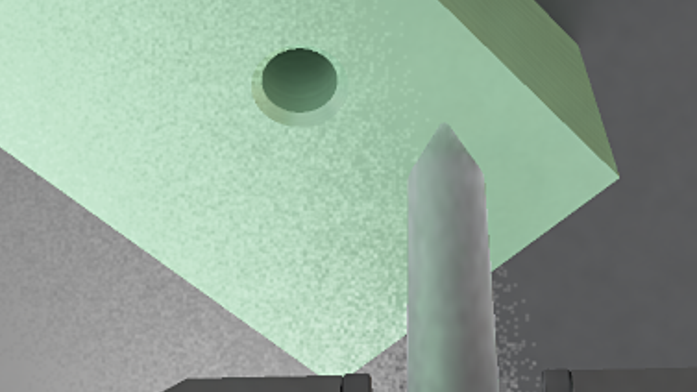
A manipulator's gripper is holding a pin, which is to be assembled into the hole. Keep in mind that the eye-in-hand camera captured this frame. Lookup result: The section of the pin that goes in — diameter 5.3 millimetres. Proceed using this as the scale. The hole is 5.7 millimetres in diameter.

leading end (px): [444, 127]
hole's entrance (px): [300, 86]
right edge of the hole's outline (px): [337, 82]
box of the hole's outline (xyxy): [262, 54, 338, 118]
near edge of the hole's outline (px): [294, 54]
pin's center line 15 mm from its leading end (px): [448, 241]
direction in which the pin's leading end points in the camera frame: [-0.07, -0.61, 0.79]
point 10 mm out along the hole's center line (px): [306, 164]
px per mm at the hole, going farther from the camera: 11.4
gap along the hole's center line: 7.0 mm
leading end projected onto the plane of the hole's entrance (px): [434, 74]
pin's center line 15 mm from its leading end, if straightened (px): [468, 256]

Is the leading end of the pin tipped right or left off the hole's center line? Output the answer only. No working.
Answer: right

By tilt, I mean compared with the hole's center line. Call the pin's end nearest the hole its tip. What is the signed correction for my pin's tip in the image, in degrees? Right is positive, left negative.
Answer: -4.8°

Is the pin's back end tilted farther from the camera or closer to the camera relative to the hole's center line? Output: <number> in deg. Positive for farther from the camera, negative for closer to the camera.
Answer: -5.3

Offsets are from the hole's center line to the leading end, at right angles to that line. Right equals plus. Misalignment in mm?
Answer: 10.1 mm

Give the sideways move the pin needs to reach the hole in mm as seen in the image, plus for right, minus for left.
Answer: -10.1 mm
